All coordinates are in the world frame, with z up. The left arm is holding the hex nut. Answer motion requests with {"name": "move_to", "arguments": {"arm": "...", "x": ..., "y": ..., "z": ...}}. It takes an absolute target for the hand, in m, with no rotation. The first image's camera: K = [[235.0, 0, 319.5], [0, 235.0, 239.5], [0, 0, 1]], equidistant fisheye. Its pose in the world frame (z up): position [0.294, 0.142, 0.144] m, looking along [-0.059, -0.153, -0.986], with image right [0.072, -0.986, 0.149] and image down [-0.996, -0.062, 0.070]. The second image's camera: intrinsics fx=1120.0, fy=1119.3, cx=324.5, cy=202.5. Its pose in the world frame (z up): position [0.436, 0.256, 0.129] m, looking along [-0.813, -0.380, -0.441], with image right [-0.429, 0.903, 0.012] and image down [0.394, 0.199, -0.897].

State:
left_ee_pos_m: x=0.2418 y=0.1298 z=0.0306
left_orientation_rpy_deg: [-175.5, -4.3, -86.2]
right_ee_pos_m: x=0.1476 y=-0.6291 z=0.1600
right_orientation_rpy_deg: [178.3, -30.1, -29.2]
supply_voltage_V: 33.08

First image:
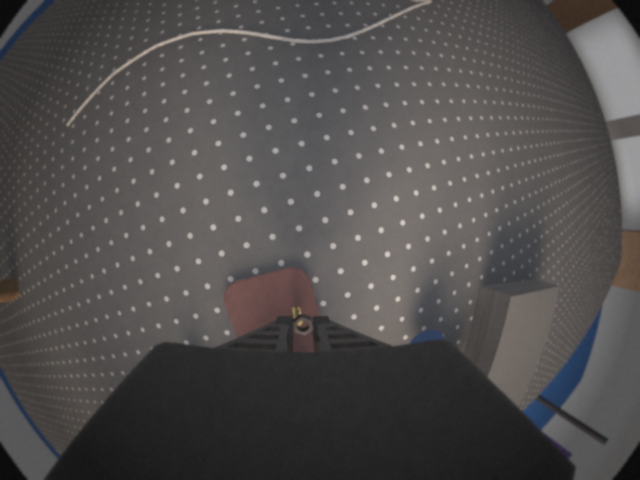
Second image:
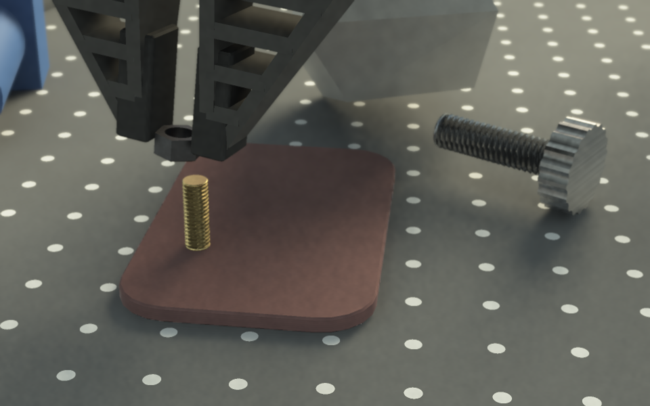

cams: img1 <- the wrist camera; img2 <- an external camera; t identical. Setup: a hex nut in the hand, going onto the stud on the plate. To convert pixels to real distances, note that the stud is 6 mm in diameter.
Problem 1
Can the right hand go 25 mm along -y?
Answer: {"name": "move_to", "arguments": {"arm": "right", "x": 0.1476, "y": -0.6541, "z": 0.1600}}

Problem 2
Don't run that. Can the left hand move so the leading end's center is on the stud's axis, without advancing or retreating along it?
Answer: {"name": "move_to", "arguments": {"arm": "left", "x": 0.2389, "y": 0.1320, "z": 0.0306}}
